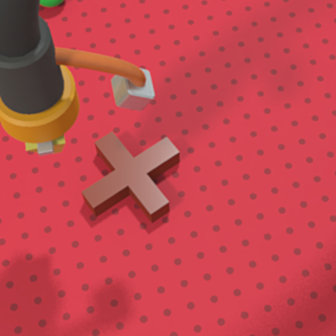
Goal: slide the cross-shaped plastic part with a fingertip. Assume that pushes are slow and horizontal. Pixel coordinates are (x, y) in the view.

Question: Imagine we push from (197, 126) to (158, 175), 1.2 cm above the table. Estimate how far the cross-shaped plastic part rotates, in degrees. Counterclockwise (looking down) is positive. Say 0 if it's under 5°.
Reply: -24
